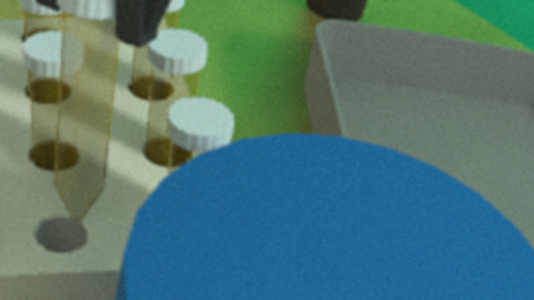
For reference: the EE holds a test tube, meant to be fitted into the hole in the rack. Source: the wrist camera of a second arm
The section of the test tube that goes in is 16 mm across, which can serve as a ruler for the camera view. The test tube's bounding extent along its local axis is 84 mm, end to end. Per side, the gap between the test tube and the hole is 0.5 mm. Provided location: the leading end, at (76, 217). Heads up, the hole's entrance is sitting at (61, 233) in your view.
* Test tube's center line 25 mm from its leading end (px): (81, 156)
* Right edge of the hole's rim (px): (87, 233)
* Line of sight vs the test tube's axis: 50°
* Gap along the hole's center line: 5 mm
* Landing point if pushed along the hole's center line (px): (76, 228)
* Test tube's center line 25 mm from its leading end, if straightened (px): (77, 158)
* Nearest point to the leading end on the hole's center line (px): (61, 222)

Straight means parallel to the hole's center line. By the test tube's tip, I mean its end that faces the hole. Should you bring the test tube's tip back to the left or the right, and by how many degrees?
The right, 3°

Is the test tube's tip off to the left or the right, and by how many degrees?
The left, 3°

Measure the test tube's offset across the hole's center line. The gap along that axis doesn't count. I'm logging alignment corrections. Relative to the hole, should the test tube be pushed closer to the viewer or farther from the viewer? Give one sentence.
It should be pushed closer to the viewer.

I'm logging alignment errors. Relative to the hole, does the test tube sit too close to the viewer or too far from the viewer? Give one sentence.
It sits too far from the viewer.

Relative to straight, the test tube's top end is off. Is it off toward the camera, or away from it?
away

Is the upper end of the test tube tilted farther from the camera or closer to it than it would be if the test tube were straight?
farther
